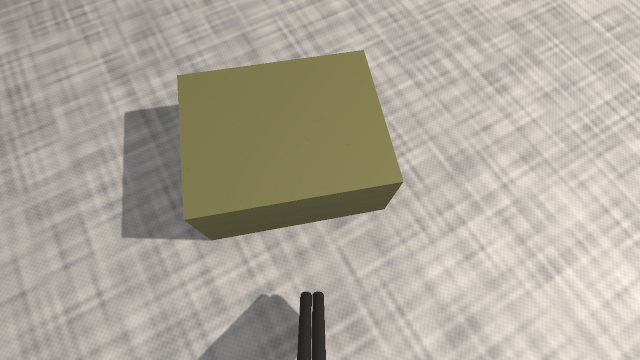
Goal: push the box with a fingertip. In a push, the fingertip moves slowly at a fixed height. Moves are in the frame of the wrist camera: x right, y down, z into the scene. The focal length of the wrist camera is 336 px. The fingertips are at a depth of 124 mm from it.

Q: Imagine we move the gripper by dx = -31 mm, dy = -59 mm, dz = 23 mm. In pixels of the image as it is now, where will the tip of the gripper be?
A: (241, 157)

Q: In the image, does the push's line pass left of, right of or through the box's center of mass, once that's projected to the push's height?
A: Left of it

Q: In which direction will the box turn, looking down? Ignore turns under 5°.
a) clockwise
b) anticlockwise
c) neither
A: a

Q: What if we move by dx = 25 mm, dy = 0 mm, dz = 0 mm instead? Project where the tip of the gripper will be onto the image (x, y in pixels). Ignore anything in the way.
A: (378, 313)
